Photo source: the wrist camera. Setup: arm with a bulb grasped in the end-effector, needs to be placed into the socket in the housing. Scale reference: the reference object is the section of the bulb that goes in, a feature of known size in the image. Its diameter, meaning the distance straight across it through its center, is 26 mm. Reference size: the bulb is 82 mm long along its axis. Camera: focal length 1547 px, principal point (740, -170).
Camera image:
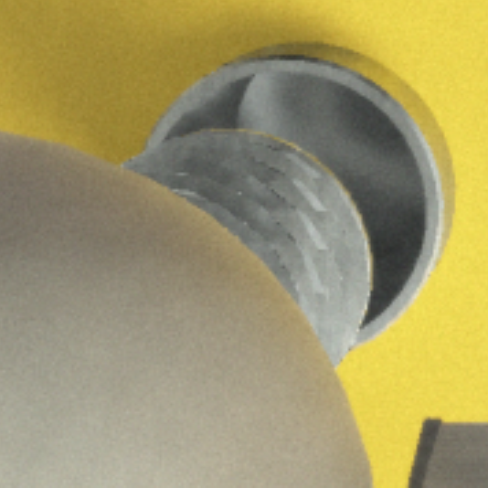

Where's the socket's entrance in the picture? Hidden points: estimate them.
(285, 211)
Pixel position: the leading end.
(231, 266)
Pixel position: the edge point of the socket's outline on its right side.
(426, 211)
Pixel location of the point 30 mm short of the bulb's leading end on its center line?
(89, 410)
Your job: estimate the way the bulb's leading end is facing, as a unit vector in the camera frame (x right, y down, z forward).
[0.00, -0.05, 1.00]
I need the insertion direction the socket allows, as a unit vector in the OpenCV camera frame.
[0.00, -0.05, 1.00]
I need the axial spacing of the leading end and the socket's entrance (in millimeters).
9.7 mm
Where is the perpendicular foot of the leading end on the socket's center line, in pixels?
(253, 243)
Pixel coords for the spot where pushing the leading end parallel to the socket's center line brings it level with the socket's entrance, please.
(265, 232)
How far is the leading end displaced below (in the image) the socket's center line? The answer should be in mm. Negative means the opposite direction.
2.0
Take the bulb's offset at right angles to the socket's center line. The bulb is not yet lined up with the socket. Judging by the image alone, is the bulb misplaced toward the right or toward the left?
Toward the left
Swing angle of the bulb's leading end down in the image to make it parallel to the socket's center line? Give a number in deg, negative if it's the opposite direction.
-0.2
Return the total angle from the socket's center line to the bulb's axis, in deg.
0.3°
